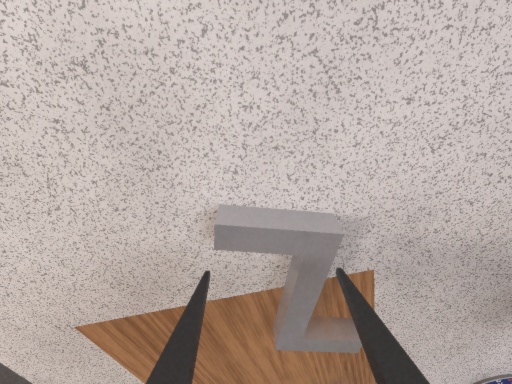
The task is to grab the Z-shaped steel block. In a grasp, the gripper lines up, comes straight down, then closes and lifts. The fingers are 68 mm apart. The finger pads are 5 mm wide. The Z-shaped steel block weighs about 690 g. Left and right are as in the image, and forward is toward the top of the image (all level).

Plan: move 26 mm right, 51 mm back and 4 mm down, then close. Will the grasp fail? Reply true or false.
true

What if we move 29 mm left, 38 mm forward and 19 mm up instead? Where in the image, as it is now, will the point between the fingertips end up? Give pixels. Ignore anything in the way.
(206, 245)
